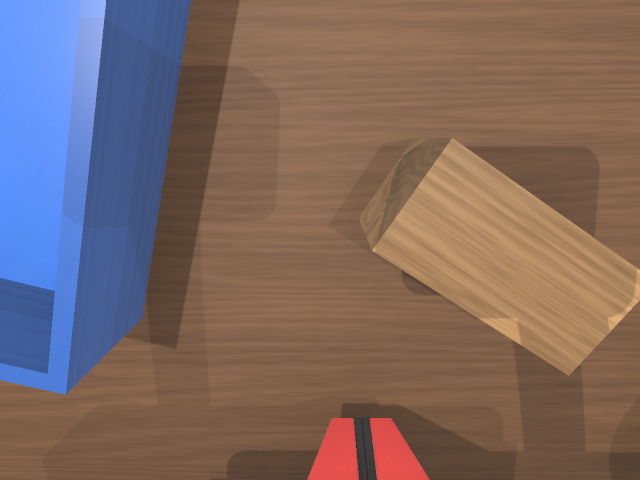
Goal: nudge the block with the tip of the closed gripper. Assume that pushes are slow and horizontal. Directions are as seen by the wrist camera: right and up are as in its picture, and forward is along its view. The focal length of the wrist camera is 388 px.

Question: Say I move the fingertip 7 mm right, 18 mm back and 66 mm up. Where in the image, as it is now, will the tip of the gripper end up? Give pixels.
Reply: (394, 203)

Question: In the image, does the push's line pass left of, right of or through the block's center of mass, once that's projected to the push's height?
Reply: Left of it

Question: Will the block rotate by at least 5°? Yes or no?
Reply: Yes
